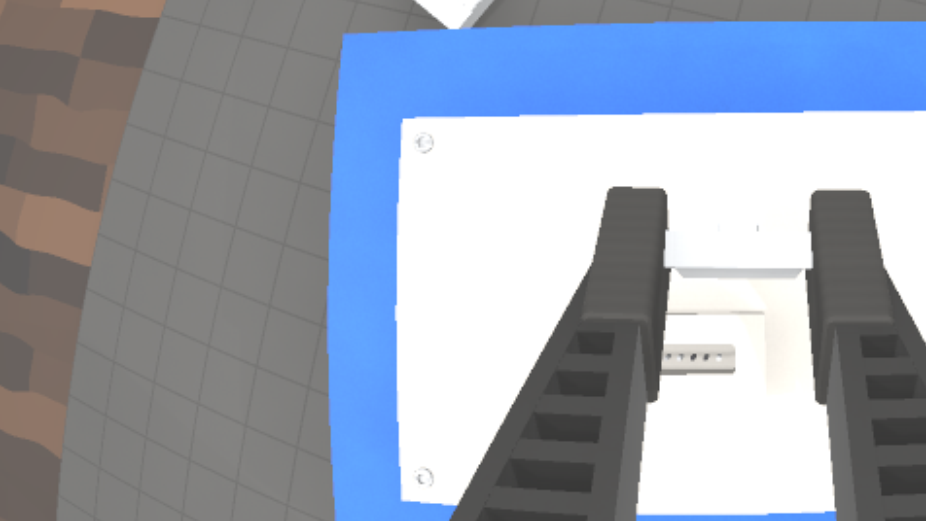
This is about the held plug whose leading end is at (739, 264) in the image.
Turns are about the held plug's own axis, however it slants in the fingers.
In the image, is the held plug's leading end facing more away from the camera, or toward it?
away
